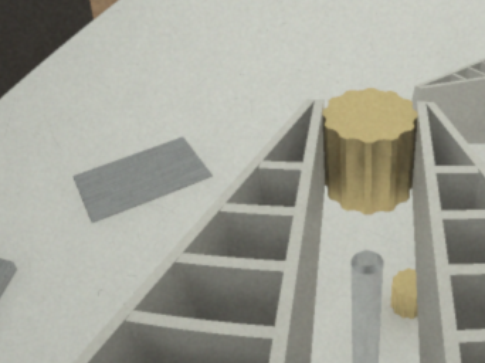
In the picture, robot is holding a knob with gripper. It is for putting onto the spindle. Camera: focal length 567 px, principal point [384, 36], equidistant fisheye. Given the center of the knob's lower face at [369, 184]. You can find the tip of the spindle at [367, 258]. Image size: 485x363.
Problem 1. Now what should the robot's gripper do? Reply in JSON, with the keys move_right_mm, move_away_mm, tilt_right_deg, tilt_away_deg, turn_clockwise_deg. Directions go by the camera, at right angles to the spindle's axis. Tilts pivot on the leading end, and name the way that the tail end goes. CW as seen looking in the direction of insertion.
{"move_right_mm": -0.1, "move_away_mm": 0.0, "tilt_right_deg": 0, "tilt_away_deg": 0, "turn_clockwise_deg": 0}
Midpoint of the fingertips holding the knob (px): [369, 137]
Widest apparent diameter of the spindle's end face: 20 px
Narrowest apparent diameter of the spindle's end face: 15 px
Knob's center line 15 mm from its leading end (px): [369, 122]
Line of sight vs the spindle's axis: 41°
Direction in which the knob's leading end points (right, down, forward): [-0.02, 0.89, 0.45]
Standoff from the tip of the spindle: 22.4 mm
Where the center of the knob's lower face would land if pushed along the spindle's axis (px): [367, 258]
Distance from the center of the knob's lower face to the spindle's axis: 0.1 mm
